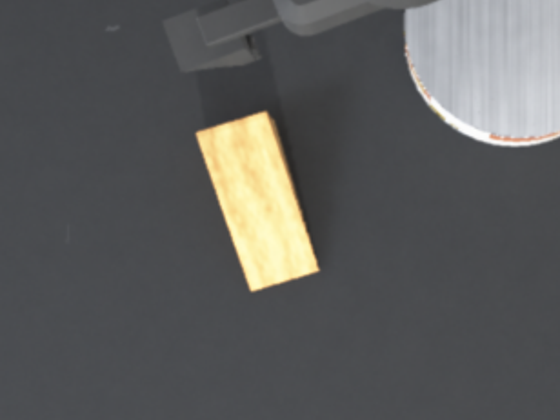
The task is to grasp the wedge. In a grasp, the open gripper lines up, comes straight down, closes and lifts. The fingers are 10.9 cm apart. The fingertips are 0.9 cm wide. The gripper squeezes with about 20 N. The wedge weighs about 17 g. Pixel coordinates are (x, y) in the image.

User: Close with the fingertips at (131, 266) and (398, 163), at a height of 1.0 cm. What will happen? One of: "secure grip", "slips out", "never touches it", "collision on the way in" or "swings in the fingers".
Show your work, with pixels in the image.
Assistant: Way in: clear.
The fingers overlap it by 0.8 cm from their tips.
Width at the pads: 2.7 cm
Once gripped, the pads press on it head-on.
Weight: about 17 g
Center of mass: (254, 183), 1.3 cm horizontally from the middle of where it's gripped
The pads can hold that.
Answer: secure grip
